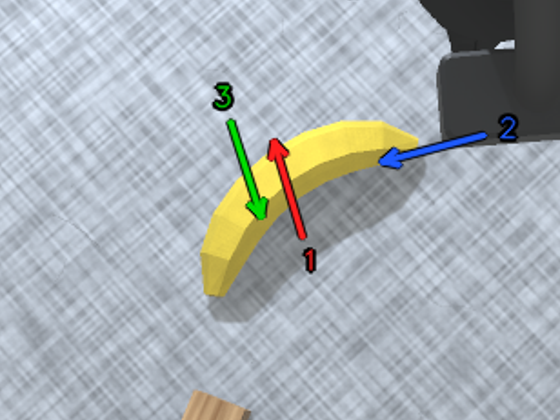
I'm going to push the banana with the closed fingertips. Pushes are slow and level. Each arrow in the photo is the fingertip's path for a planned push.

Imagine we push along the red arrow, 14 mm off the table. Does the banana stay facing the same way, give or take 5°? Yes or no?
No
